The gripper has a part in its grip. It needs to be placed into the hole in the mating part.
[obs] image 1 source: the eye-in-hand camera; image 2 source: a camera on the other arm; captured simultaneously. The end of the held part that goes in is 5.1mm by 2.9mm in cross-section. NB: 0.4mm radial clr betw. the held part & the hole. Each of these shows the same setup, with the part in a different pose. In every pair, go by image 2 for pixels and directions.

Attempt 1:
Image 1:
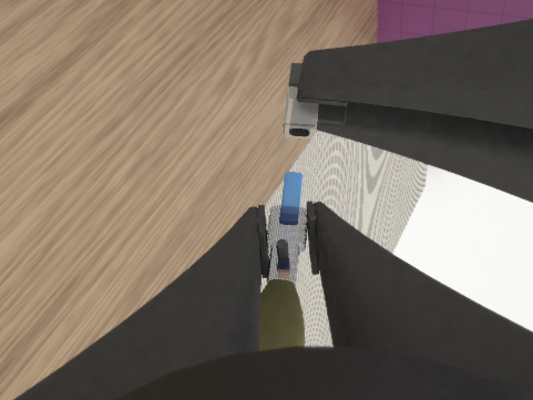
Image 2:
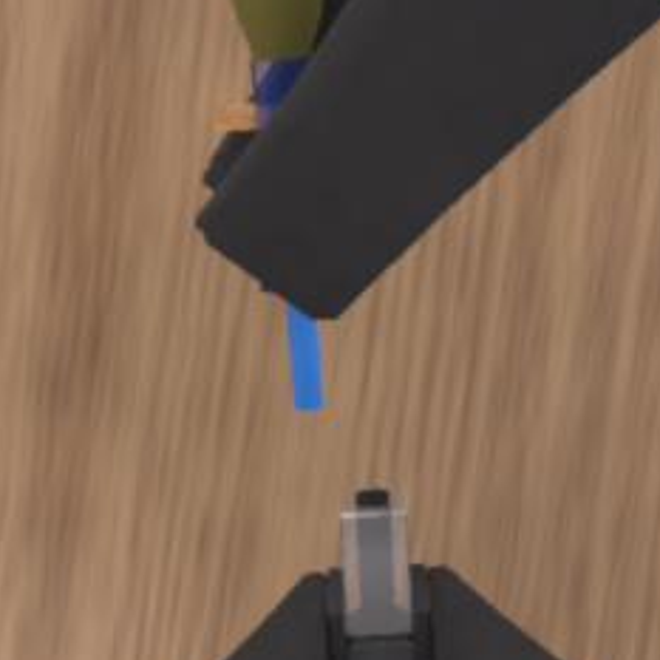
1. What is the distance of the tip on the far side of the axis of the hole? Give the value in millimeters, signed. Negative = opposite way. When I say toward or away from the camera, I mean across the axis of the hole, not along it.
+0.6
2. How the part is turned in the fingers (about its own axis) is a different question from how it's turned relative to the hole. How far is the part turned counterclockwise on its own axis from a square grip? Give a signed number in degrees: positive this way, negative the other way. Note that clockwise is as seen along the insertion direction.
-0.2
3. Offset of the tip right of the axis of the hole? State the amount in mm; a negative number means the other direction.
-6.0
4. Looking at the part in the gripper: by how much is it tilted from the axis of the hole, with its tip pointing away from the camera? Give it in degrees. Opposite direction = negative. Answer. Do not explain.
+0.3
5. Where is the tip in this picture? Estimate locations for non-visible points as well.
(308, 403)

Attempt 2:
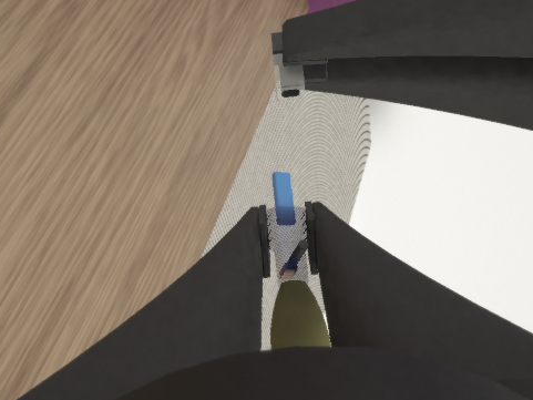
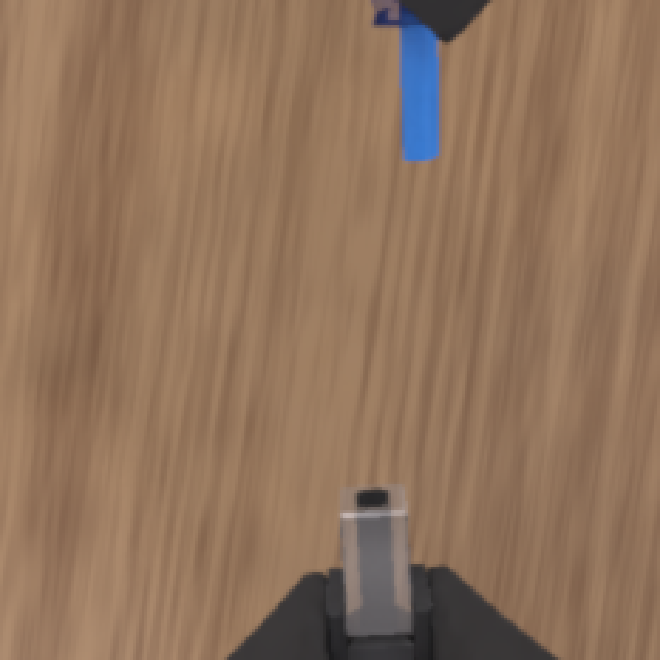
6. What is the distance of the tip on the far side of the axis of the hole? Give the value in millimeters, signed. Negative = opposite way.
+5.4
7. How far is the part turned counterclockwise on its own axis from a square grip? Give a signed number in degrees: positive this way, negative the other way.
-16.4
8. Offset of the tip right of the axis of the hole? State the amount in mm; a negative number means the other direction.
+6.6
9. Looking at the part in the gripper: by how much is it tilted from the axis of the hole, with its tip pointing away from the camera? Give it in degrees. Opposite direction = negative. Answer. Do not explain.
+1.5
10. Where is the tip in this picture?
(421, 157)

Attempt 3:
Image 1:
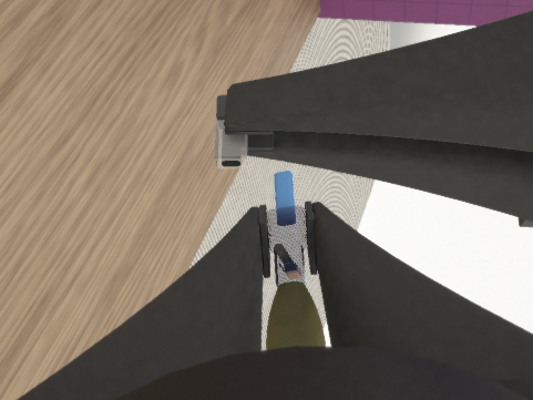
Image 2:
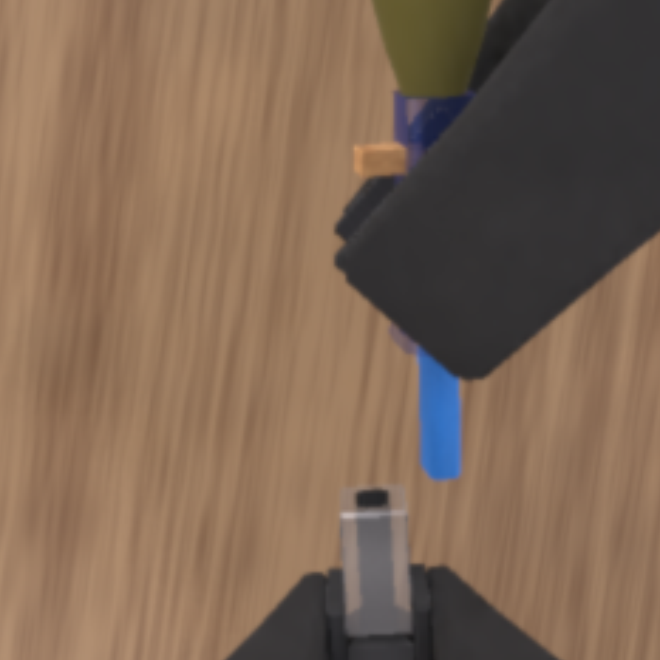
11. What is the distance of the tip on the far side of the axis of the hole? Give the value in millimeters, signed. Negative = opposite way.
-15.7
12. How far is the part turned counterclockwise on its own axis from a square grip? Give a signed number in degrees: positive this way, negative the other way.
+11.6
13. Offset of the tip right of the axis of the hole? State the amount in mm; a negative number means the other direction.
+6.8
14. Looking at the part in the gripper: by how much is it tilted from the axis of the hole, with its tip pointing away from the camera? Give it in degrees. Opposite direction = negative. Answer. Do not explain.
+3.0
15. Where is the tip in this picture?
(440, 470)
